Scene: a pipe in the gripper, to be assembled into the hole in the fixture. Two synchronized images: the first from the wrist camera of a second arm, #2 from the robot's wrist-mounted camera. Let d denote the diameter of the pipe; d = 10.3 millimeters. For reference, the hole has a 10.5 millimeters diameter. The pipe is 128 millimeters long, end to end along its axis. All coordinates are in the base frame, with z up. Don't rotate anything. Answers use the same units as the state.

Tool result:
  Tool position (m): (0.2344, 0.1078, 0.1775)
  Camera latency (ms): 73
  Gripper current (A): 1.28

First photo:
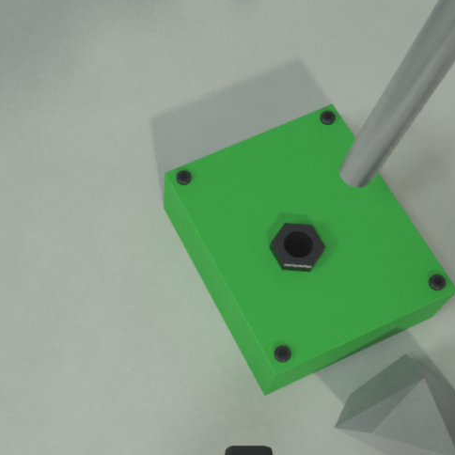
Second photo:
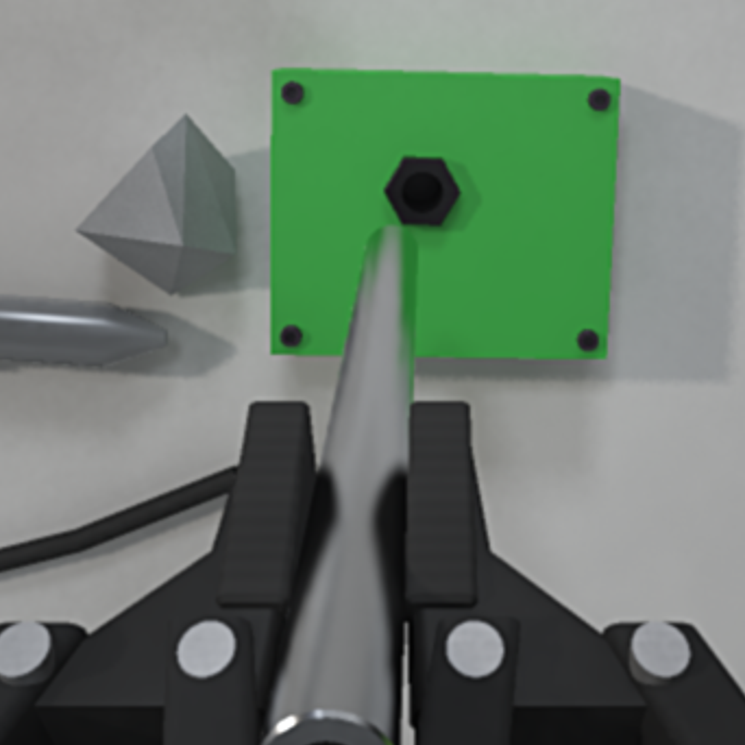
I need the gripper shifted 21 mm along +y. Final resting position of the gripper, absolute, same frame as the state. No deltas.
(0.2344, 0.1288, 0.1775)
